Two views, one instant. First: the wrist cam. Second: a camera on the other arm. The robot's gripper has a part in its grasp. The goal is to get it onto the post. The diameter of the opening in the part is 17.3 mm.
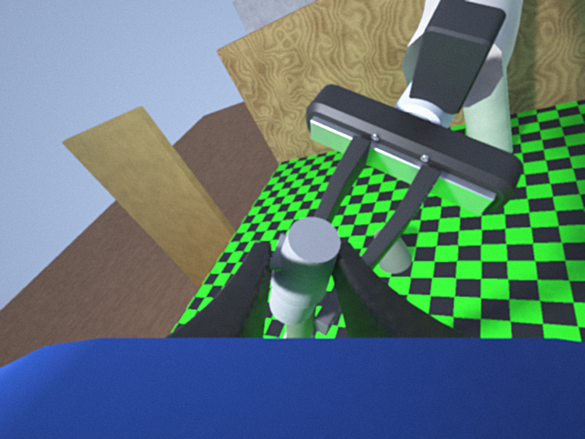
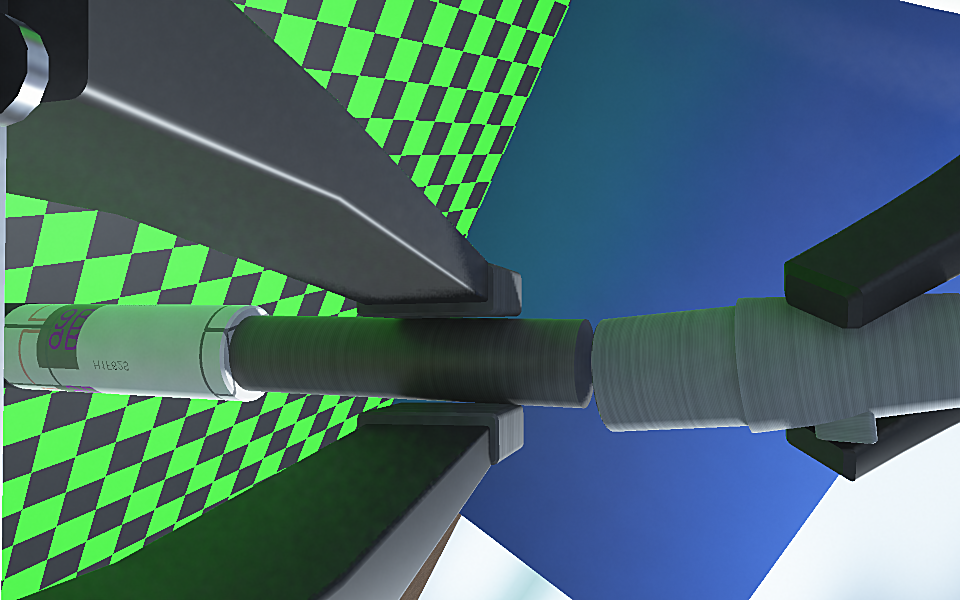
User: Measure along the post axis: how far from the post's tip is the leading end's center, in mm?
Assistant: 3 mm
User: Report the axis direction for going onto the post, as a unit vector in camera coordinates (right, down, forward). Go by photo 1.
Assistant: [0.00, 0.57, 0.82]
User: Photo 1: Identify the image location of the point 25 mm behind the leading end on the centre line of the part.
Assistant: [299, 280]
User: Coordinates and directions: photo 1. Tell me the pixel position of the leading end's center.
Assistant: [291, 302]
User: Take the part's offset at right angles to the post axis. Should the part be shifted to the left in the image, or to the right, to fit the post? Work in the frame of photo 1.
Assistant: It should be shifted to the right.
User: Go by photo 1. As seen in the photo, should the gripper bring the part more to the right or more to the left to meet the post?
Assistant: It should bring it more to the right.
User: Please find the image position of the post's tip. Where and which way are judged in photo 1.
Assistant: [301, 299]
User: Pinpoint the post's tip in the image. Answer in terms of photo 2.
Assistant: [585, 363]
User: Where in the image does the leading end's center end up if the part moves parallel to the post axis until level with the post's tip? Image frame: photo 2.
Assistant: [591, 374]
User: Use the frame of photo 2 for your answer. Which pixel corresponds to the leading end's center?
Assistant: [608, 375]
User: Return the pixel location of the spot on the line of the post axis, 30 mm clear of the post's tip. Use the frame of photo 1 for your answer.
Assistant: [302, 271]
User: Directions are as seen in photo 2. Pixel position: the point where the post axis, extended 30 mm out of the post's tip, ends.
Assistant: [761, 369]
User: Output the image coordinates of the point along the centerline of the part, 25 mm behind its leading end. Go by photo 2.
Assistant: [749, 364]
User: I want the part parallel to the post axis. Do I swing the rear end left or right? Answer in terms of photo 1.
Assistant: Left
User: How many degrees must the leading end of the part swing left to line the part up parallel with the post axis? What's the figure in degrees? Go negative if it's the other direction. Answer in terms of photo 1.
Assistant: -7
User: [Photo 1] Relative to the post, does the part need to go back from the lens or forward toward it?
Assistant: Back from the lens, 3 mm.
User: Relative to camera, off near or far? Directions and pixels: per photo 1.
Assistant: Near
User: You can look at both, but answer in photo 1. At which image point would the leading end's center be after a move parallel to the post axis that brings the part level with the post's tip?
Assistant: [291, 305]
